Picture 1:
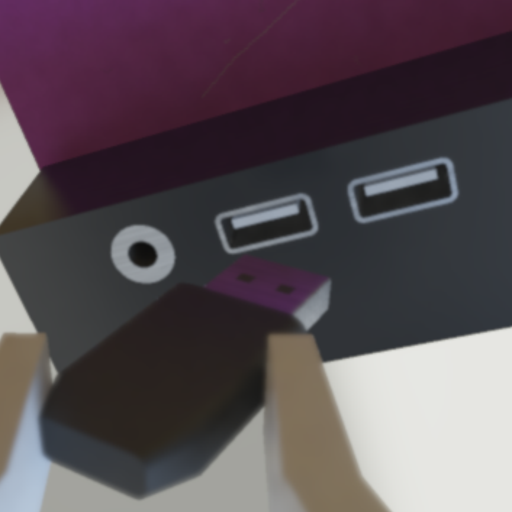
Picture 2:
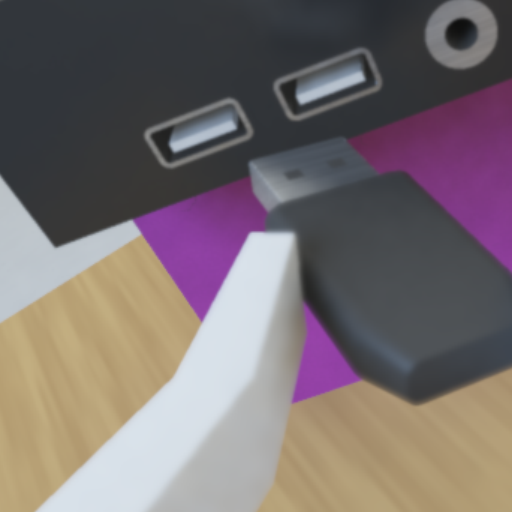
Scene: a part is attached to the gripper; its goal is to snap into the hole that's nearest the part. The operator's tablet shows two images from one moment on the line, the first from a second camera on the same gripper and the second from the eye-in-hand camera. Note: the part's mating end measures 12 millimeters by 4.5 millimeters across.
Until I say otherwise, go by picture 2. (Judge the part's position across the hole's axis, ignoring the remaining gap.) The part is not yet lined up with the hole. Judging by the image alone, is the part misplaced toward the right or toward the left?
Toward the left

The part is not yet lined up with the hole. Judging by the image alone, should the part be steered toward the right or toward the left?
Toward the right

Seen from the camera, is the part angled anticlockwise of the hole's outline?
No

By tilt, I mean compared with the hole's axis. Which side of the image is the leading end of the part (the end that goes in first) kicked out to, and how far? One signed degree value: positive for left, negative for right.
23°

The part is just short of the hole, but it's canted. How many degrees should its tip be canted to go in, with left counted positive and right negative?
-23°

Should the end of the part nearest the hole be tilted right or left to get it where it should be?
right

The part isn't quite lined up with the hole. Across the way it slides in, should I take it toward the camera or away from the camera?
toward
